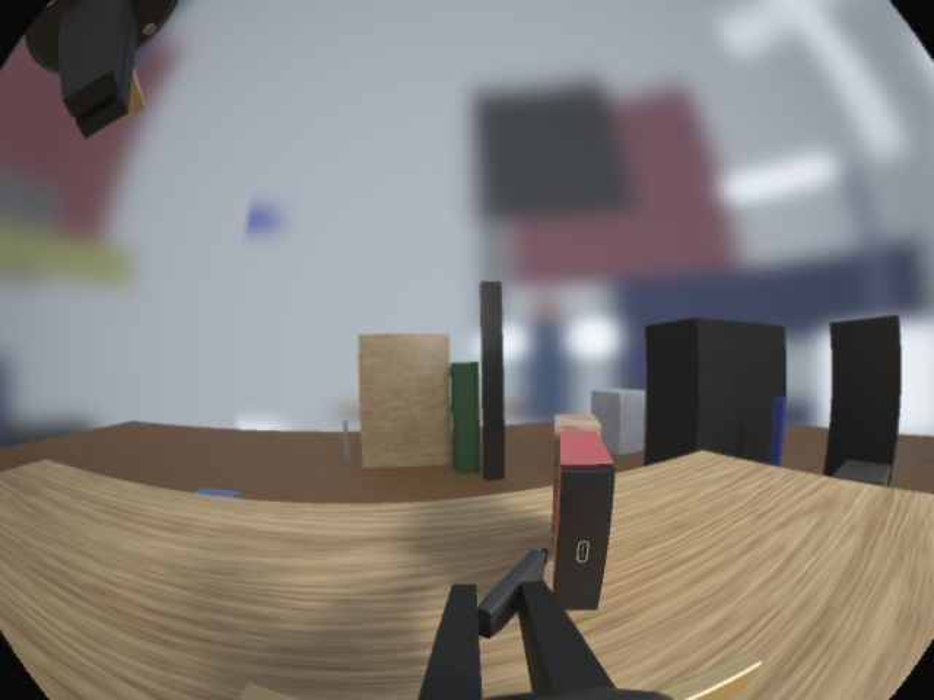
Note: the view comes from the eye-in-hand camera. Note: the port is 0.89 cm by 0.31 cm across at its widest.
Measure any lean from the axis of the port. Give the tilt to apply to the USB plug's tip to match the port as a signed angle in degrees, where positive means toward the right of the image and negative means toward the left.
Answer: -19°

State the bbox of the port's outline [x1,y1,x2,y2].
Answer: [578, 542, 587, 560]

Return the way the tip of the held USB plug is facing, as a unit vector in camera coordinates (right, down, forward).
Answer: [0.55, 0.04, 0.83]

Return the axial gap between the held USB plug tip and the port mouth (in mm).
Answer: 2.6 mm

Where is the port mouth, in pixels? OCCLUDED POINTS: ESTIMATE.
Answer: (582, 551)

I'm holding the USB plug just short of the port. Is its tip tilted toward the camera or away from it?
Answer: Away from the camera.

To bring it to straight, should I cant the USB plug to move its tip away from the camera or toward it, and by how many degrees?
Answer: Tip toward the camera, 2°

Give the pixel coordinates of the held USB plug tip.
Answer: (544, 556)

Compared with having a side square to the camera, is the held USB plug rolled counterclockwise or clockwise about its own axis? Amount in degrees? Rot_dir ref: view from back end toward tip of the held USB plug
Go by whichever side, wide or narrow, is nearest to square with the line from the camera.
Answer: counterclockwise, 28°

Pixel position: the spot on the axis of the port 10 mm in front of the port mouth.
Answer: (583, 565)

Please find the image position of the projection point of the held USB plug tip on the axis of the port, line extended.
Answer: (583, 555)

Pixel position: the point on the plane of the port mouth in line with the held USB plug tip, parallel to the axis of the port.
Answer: (545, 552)

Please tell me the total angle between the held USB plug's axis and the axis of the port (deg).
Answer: 19°
